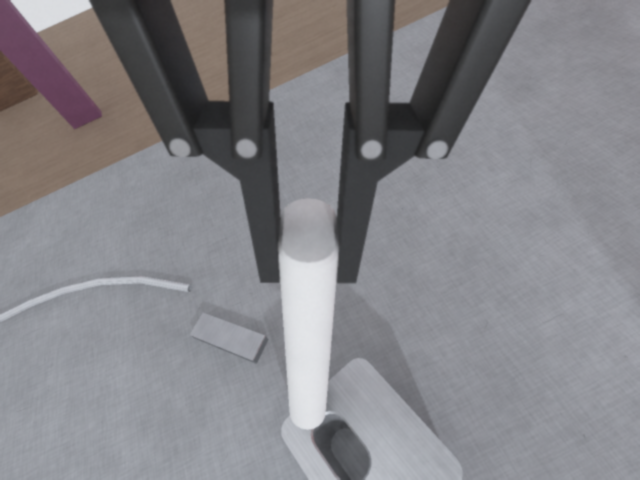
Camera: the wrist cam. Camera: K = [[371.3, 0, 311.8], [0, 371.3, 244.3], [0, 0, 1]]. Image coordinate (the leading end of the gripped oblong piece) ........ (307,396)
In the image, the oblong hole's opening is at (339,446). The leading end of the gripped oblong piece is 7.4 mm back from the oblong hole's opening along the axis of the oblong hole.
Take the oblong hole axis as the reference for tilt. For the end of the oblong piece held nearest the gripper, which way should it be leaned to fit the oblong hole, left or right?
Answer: left
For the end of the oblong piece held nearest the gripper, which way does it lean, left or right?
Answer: right
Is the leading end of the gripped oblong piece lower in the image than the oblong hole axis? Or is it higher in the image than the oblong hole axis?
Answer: Higher
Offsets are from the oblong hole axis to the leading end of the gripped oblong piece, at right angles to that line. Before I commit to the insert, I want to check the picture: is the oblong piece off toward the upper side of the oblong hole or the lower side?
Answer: It's off toward the upper side in the picture.
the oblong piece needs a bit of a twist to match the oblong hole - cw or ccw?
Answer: ccw
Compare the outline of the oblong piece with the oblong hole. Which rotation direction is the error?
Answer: Clockwise
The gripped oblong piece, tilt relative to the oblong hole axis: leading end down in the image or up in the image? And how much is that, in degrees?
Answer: 13° down
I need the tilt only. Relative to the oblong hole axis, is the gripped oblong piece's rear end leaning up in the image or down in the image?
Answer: Up
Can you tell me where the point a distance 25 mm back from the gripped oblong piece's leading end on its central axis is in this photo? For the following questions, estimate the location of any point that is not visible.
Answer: (307,372)
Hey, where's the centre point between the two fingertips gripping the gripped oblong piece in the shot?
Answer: (308,265)
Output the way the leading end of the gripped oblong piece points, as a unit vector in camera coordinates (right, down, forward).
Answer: [-0.01, 0.74, 0.67]
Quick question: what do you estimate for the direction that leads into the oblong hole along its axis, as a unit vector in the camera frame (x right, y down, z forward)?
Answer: [0.24, 0.56, 0.79]
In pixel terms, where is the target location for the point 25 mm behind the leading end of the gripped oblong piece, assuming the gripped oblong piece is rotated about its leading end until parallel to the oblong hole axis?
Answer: (294,384)
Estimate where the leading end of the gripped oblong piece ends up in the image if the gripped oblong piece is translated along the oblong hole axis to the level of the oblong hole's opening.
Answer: (311,399)
